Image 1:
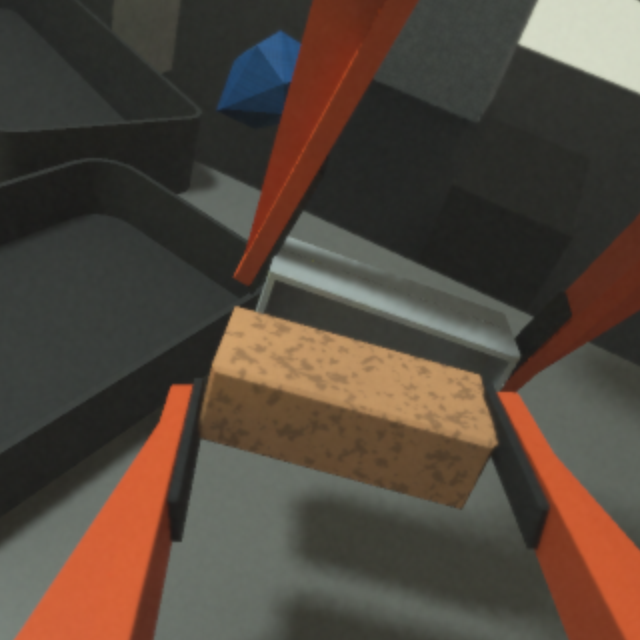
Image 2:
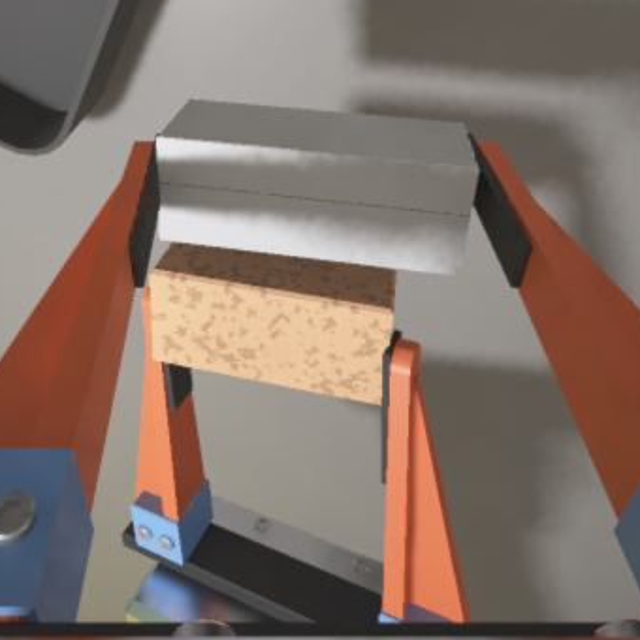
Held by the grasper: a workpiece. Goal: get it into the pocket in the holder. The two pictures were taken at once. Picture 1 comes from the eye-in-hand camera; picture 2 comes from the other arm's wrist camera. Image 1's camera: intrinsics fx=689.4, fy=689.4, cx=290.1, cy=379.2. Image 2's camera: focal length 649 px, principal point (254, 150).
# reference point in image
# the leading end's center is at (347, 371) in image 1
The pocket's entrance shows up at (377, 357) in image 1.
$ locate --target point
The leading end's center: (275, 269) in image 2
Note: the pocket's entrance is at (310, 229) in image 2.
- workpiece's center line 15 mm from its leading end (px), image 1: (344, 408)
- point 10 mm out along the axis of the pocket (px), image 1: (377, 378)
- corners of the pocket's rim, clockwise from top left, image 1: (275, 279), (510, 361), (470, 427), (249, 352)
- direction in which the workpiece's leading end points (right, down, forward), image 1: [0.10, -0.52, 0.85]
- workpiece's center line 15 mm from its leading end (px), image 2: (272, 321)
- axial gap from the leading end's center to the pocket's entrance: 11.6 mm
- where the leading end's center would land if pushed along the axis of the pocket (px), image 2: (277, 225)
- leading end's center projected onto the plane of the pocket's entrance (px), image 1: (348, 347)

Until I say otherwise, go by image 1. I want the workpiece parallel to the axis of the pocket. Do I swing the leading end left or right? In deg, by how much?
0°

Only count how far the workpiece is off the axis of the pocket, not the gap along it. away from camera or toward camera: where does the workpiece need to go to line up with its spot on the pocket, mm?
away from camera, 2.6 mm

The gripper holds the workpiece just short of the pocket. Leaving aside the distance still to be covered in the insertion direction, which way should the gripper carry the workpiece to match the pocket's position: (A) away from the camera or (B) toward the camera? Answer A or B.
A

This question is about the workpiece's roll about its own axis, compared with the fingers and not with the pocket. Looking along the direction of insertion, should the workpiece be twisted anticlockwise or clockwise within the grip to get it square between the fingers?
anticlockwise

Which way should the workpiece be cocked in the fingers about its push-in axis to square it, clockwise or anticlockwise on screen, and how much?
anticlockwise, 13°

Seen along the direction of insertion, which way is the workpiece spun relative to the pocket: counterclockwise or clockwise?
It's spun counterclockwise.

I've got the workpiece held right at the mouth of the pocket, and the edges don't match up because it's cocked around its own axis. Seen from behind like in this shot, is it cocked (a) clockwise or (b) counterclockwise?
b
